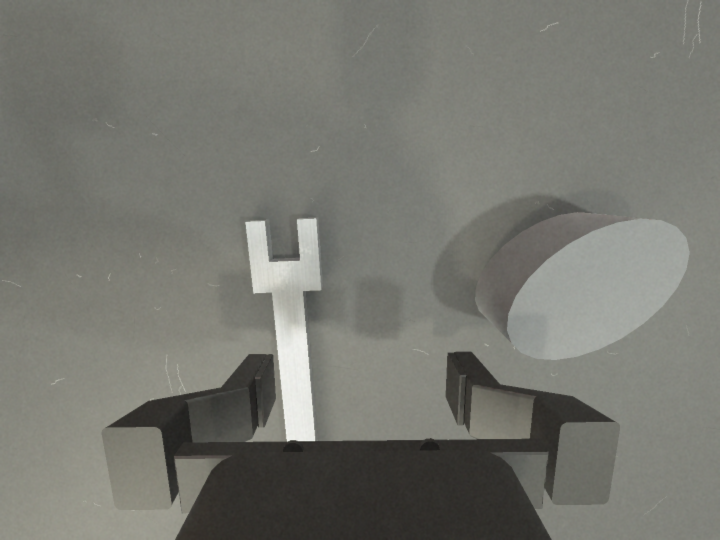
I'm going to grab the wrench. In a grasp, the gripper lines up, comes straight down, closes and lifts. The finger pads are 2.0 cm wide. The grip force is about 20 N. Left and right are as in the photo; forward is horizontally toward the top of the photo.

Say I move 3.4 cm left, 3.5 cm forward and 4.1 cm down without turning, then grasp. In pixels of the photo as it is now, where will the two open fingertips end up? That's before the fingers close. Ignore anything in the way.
[219, 270] and [360, 269]

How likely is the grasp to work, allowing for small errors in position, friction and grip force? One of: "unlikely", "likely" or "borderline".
likely

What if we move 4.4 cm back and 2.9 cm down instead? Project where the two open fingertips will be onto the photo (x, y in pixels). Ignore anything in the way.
[292, 427] and [428, 426]

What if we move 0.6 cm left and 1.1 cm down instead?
[266, 364] and [426, 362]

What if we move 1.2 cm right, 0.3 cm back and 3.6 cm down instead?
[315, 345] and [452, 343]

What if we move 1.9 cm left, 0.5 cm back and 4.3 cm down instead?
[258, 344] and [390, 343]

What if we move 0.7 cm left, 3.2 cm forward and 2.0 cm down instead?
[265, 287] and [423, 285]
